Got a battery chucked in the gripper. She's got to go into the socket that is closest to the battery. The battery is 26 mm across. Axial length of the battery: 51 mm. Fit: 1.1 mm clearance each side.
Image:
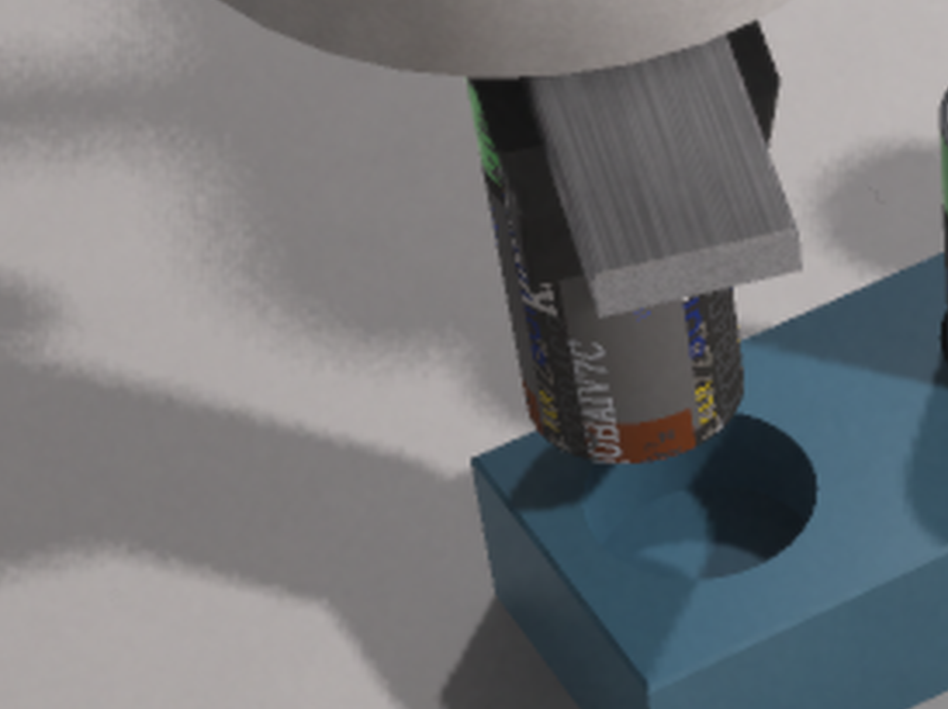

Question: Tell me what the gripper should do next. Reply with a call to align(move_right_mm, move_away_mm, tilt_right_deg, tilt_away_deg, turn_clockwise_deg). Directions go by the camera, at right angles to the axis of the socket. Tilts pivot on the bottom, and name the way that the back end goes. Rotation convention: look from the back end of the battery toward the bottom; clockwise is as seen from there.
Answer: align(6.1, -7.4, 1, -5, 0)
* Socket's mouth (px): [700, 493]
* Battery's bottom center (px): [636, 393]
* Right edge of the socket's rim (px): [816, 479]
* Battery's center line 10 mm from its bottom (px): [626, 328]
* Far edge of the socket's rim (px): [689, 411]
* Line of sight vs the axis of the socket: 44 deg
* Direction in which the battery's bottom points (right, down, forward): [0.02, 0.69, 0.73]
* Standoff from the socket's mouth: 10.7 mm
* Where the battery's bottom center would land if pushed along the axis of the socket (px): [644, 455]
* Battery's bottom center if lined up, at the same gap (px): [693, 431]
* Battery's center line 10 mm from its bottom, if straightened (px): [628, 333]
